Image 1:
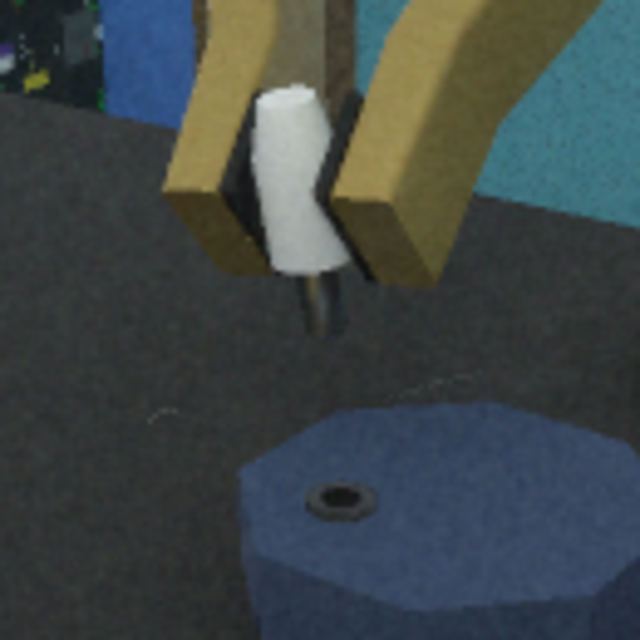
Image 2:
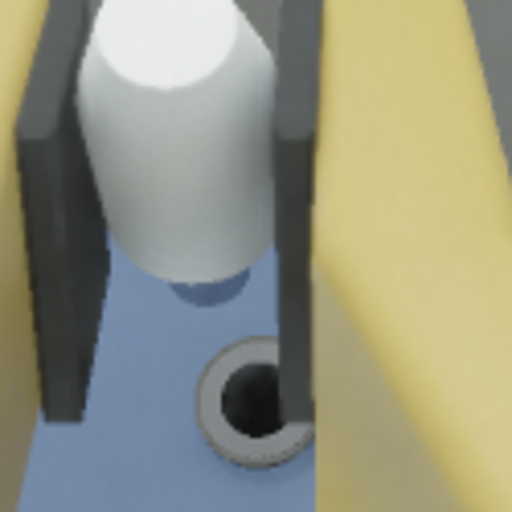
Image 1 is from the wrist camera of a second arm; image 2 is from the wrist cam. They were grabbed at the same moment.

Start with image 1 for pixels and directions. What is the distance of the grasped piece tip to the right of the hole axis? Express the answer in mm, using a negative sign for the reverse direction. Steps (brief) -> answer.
Tip at (327, 333), hole at (341, 498)
Gap along the axis ≈ 25.3 mm
Pushed straight in, it lands at (328, 503)
Its miss has a component of 13.5 px to the left
Scale that way ≈ 7.24 px/mm
Offset = 13.5 / 7.24 = 1.9 mm
So: -1.9

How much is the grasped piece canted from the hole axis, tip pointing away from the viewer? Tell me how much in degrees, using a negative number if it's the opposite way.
2

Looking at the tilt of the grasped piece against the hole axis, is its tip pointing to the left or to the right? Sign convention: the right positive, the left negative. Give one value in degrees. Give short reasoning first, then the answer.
Tip at (327, 333)
30 mm back along its center line: (288, 110)
If it were straight, that would be at (326, 105)
The difference has a component of 37.7 px to the left
At about 8.24 px/mm, that's 37.7 / 8.24 = 4.6 mm
Its rear end leans asin(4.6 / 30) = 9° that way, so its tip points to the right
So: 9

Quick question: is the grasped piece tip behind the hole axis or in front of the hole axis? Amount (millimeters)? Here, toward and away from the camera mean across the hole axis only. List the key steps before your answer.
Image 1: tip at (327, 333), hole at (341, 498)
Image 2: tip at (208, 272), hole at (258, 399)
Let g be the gap along the axis, d the offset away from image 1's camera, and s the offset to the right in image 1
s ≈ -1.9 mm
In image 1 it looks 21.5 mm out along the axis: 0.88 g + 0.48 d = 21.5
In image 2 it looks 8.5 mm out along the axis: 0.29 g - 0.95 d + 0.14 s = 8.5
Solving: g = 25.3 mm, d = -1.5 mm
So: in front, 1.5 mm

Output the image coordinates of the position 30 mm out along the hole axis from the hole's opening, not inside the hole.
(341, 295)

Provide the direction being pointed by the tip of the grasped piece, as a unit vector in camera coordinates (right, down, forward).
[0.12, 0.82, 0.56]

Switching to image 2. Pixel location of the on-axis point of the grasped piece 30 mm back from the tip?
(169, 42)

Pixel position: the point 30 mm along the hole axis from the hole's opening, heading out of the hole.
(177, 283)

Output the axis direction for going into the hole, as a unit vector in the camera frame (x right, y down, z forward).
[0.12, 0.35, 0.93]

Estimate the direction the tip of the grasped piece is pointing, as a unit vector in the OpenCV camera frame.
[0.00, 0.45, 0.89]

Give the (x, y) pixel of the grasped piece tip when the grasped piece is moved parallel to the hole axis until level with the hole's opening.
(272, 371)

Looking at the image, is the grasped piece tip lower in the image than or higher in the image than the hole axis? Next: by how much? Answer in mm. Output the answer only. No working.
higher, 2.1 mm

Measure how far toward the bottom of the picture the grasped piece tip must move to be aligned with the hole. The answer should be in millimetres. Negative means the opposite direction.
2.1
